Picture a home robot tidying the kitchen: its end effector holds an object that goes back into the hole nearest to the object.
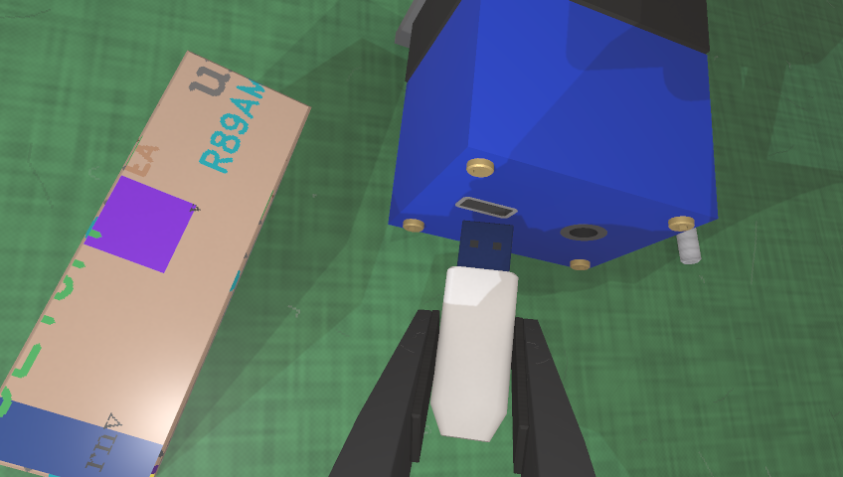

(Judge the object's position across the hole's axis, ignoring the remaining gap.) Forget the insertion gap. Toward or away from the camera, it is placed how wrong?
Too much toward the camera
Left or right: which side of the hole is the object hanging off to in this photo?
right
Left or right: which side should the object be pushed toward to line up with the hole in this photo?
left
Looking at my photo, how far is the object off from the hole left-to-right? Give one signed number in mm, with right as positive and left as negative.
+0.6 mm
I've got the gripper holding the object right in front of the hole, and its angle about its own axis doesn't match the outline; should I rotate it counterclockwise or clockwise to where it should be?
Rotate it 25° clockwise.
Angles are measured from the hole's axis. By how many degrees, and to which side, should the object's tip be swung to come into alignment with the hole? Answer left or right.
2 degrees, left
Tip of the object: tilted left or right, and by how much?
Right by 2°
